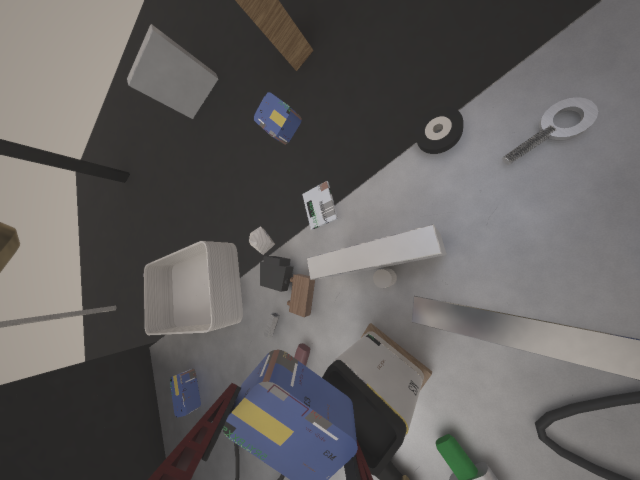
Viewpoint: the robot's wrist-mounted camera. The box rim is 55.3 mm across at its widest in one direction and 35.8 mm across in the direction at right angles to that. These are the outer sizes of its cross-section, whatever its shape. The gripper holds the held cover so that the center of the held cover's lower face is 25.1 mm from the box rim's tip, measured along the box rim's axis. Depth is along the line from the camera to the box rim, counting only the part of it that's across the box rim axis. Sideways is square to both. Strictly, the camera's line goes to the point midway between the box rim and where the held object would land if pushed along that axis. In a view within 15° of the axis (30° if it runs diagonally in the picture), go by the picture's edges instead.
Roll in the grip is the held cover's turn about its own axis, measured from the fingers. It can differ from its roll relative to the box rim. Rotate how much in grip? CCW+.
+12.0°
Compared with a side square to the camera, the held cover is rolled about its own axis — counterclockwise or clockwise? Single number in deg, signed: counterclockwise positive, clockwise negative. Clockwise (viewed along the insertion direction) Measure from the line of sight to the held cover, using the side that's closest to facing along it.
-28.9
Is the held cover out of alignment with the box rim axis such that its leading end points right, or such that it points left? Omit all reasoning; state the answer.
left
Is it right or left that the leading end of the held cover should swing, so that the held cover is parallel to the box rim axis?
right
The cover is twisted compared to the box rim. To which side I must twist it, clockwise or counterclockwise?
Counterclockwise
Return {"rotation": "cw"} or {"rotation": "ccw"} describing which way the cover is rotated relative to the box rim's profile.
{"rotation": "cw"}
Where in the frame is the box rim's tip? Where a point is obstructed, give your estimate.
(351, 416)
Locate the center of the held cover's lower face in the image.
(296, 397)
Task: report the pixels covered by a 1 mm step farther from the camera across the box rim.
1.3
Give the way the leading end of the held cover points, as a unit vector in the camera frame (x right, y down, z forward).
[0.05, -0.18, 0.98]
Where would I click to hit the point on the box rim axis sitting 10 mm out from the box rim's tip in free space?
(344, 426)
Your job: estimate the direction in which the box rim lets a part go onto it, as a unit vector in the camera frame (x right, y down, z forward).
[0.53, 0.07, 0.84]
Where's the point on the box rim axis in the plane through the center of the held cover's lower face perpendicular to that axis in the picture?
(332, 445)
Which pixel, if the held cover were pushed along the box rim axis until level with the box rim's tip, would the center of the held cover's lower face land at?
(319, 377)
